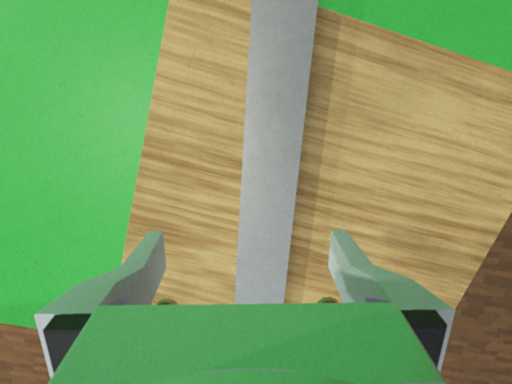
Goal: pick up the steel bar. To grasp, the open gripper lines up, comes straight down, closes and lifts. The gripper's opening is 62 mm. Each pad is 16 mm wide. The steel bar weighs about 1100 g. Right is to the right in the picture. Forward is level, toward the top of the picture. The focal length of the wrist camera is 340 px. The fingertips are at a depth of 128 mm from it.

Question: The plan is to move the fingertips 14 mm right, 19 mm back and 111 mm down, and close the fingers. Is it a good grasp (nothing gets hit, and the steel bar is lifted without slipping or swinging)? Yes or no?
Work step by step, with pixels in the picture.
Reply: Open fingertips: (223, 195) and (311, 194)
Their height above the table: 9 mm
Way in: clear.
The fingers overlap it by 6 mm from their tips.
Width at the pads: 38 mm
Once gripped, the pads press on it head-on.
Weight: about 1100 g
Center of mass: (267, 193), 1 mm horizontally from the middle of where it's gripped
The pads can hold that.
Answer: Yes

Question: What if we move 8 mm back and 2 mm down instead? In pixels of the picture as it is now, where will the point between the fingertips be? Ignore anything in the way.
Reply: (247, 265)

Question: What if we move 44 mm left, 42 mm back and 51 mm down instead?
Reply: (169, 271)
